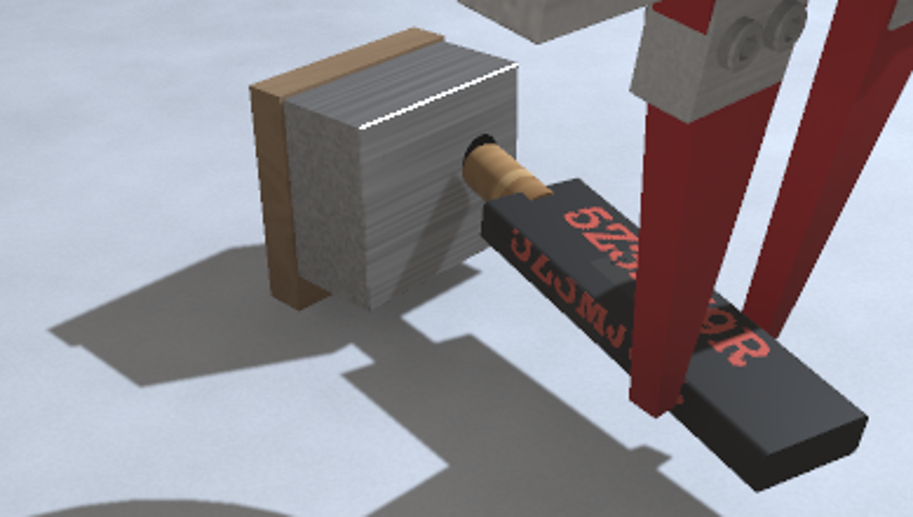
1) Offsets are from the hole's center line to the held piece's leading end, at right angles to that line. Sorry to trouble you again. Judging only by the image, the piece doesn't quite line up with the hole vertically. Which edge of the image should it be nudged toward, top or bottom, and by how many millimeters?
Top, 1 mm
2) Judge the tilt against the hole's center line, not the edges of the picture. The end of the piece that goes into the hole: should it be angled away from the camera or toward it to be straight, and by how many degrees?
Toward the camera, 10°
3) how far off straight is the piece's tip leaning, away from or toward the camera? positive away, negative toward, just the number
+10°
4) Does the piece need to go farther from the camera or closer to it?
Farther from the camera, by 1 mm.
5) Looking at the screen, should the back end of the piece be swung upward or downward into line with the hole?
upward
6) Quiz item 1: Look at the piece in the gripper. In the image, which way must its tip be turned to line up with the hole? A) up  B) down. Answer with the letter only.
B
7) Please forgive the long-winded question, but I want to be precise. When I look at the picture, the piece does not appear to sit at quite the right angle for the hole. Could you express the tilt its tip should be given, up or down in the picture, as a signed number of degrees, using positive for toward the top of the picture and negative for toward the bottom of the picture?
-14°
